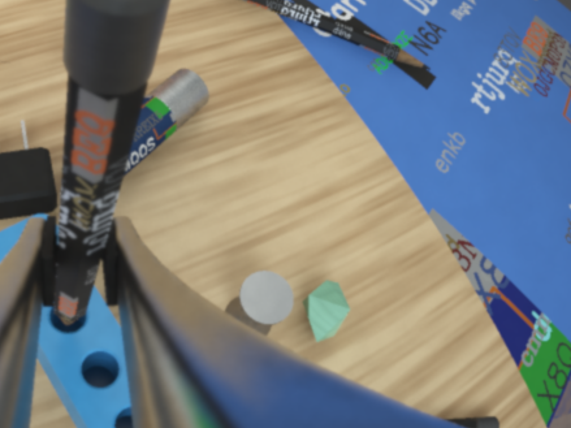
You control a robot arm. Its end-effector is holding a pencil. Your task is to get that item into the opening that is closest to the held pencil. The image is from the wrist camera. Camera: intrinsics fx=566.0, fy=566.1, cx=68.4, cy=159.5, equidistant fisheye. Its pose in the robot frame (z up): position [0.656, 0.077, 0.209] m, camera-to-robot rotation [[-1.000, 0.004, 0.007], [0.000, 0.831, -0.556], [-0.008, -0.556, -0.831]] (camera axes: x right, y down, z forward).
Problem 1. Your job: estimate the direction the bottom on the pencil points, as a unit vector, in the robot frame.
[0.05, -0.08, -1.00]

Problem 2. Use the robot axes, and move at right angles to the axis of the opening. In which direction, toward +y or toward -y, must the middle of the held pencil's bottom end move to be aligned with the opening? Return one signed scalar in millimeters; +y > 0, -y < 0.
-4

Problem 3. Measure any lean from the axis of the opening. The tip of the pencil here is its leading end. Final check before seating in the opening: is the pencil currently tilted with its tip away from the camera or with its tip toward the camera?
It is tilted with its tip 4.5° away from the camera.

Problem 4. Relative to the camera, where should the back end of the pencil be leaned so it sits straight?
Away from the camera

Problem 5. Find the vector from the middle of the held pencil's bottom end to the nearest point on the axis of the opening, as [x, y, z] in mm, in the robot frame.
[-0.3, -3.7, 0.0]

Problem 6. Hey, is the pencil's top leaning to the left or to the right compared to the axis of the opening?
Right

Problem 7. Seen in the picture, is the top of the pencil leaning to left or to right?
right

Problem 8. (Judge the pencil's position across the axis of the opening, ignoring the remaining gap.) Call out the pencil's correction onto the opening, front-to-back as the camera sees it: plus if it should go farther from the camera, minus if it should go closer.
+4 mm

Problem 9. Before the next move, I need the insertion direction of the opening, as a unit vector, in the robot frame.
[0.00, 0.00, -1.00]
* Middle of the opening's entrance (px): (68, 314)
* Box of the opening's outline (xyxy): [49, 297, 86, 331]
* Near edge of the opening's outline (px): (68, 332)
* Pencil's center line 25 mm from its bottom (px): (70, 303)
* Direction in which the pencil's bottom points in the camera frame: [-0.04, 0.49, 0.87]
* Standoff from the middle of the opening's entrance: 2 mm
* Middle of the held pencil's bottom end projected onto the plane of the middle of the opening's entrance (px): (66, 325)
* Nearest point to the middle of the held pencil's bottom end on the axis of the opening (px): (68, 312)
